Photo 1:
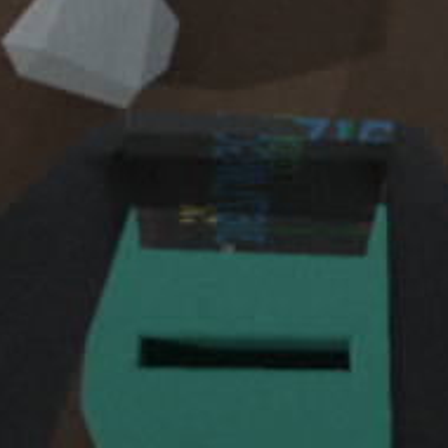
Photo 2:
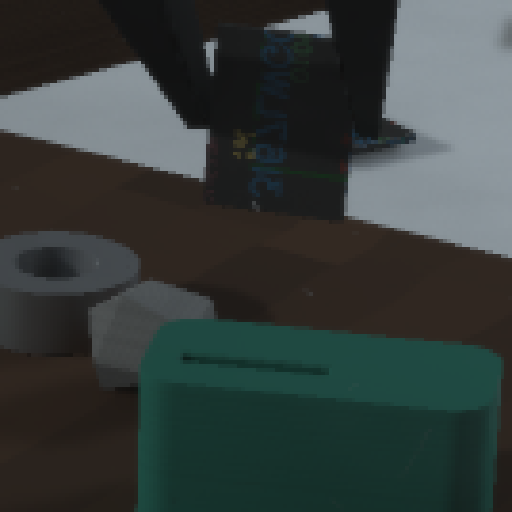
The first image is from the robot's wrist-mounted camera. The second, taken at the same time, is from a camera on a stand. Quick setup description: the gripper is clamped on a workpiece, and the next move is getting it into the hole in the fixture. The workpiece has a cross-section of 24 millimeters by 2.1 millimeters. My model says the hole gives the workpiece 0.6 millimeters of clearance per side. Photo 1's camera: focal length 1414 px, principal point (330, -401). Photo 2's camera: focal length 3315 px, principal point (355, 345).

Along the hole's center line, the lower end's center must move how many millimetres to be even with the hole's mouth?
26.8 mm

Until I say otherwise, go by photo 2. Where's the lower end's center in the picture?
(273, 211)

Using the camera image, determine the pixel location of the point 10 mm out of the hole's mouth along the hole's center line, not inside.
(256, 309)

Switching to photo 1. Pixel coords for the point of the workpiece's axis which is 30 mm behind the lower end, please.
(259, 135)

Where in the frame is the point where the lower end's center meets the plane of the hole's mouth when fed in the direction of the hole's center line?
(259, 317)

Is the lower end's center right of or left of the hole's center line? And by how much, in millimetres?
Right, 1.6 mm

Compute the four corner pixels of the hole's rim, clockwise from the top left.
(140, 335), (351, 338), (351, 369), (137, 366)

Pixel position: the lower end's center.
(253, 243)

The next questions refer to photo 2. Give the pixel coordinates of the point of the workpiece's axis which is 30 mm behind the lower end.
(288, 44)

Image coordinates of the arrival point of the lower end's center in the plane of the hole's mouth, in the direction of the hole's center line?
(267, 355)

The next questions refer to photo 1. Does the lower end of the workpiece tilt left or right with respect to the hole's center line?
Left

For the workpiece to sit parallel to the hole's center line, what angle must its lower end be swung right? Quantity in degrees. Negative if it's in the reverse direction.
+3

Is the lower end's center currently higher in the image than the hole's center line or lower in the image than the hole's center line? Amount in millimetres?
Higher, 3.9 mm

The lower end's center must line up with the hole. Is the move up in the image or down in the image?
Down

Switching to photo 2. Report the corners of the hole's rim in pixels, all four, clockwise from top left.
(183, 352), (329, 367), (326, 374), (179, 359)

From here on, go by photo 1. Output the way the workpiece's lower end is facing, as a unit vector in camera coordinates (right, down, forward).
[-0.06, 0.67, 0.74]

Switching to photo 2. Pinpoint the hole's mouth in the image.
(254, 363)

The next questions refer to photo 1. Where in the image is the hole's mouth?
(245, 352)

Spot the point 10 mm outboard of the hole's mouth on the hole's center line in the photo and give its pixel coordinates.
(242, 328)
